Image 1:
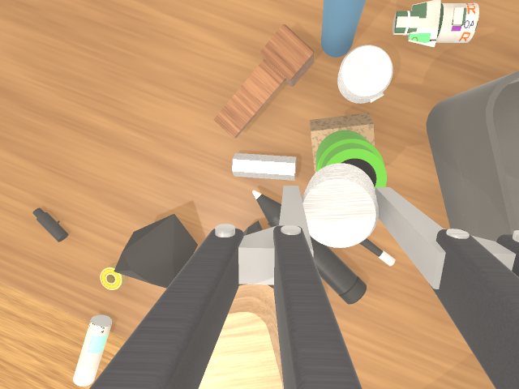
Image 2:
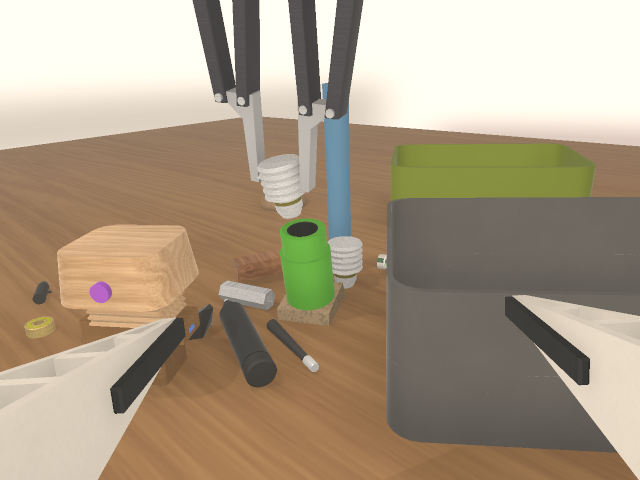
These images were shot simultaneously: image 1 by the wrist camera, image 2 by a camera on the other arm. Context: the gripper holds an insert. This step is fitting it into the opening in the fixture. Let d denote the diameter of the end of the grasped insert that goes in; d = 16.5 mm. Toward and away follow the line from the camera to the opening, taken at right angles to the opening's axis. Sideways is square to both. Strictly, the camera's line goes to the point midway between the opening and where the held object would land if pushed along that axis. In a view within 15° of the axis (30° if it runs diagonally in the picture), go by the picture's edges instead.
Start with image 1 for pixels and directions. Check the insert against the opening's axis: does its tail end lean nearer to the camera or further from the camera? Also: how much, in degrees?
3° nearer

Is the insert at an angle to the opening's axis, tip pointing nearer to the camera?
No

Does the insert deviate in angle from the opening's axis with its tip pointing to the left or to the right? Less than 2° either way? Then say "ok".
Right

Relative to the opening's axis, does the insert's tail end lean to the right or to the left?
Left
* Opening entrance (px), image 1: (353, 180)
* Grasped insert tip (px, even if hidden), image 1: (341, 186)
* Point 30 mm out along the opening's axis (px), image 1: (363, 201)
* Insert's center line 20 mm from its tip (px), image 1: (339, 201)
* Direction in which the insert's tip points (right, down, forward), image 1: [0.24, -0.30, 0.93]
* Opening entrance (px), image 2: (302, 229)
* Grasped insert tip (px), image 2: (291, 214)
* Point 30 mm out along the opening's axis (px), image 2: (296, 183)
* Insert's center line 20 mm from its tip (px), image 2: (283, 184)
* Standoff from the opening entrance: 9.5 mm
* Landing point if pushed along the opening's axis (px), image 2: (293, 228)
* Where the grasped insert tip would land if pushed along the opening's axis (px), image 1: (339, 180)

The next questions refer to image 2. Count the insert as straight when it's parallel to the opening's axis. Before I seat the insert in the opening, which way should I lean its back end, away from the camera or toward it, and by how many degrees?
Toward the camera, by 3 degrees.

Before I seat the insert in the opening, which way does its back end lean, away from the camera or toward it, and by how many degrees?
Away from the camera, by 3 degrees.

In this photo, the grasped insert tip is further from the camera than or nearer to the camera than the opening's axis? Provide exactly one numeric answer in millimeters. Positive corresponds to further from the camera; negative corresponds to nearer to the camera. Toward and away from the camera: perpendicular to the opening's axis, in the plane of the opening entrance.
2.6

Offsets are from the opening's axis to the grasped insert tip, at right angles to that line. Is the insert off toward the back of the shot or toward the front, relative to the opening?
Toward the back
